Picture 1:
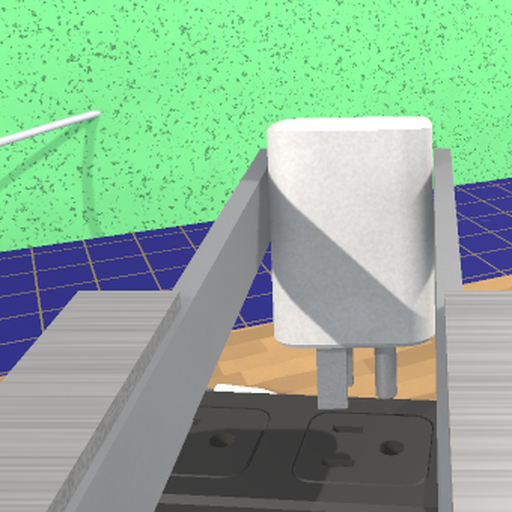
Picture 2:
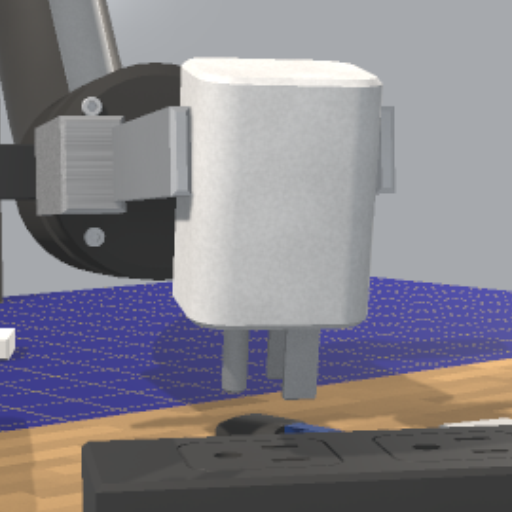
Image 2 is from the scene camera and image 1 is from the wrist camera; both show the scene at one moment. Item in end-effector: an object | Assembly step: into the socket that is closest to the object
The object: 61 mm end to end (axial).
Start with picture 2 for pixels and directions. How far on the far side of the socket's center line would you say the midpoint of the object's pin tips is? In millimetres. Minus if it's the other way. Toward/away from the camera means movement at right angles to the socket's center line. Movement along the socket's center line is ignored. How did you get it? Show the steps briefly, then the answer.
Picture 2: leading end at x=264, y=389, socket at x=258, y=454
Picture 1: leading end at x=359, y=396, socket at x=365, y=446
Let g be the gap along the axis, d the offset away from picture 2's camera, and s the offset to the right in picture 2
s ≈ 1.1 mm
In picture 2 it looks 12.2 mm out along the axis: 0.98 g + 0.2 d = 12.2
In picture 1 it looks 10.4 mm out along the axis: 0.83 g - 0.53 d + 0.17 s = 10.4
Solving: g = 12.4 mm, d = 0.2 mm
Answer: 0.2
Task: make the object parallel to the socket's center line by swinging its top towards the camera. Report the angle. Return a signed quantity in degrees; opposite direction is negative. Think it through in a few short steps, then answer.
If it were straight, the object would be seen about 81° from end-on
It's seen about 72° from end-on
Its top leans 81 - 72 = 9° towards the camera, so its leading end points away from the camera
Answer: -9
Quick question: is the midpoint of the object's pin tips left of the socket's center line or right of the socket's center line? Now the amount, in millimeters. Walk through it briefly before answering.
Leading end at x=264, y=389, socket at x=258, y=454
Gap along the axis ≈ 12.4 mm
Pushed straight in, it lands at x=264, y=453
Its miss has a component of 5.8 px right
Scale that way ≈ 5.26 px/mm
Offset = 5.8 / 5.26 = 1.1 mm
Answer: Right, 1.1 mm
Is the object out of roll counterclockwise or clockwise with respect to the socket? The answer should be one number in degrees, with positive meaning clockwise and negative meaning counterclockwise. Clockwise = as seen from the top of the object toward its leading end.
-4
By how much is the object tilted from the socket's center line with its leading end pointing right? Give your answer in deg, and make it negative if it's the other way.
-3
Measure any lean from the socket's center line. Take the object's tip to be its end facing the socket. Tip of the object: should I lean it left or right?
Right.
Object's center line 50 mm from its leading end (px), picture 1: x=353, y=171
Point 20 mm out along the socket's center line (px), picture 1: x=364, y=365
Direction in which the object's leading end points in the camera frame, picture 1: [0.02, 1.00, 0.09]
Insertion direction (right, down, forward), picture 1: [0.00, 0.97, 0.25]
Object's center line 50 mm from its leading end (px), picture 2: x=277, y=127
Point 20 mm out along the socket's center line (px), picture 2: x=258, y=349
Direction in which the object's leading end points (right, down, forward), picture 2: [-0.06, 0.97, 0.24]
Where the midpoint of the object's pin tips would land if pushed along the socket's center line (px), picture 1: x=360, y=446
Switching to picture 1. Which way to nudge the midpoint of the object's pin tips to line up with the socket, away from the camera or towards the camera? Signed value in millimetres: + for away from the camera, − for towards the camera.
-0.2
